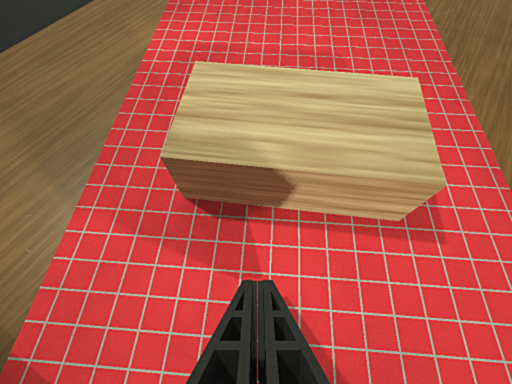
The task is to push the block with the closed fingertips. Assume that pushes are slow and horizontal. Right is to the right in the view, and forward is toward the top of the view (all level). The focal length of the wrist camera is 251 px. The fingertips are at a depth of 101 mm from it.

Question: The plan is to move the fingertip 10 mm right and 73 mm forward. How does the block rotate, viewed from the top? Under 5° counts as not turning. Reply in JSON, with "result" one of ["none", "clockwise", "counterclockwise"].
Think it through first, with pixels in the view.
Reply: The push goes from [257, 291] to [275, 145].
In the view, it goes mostly up.
The center of mass is at [295, 140]. Projected to the push's height, it's at [293, 149].
The push's line passes left of the center of mass.
Pushing up, left of the center of mass, turns it clockwise.
Answer: {"result": "clockwise"}
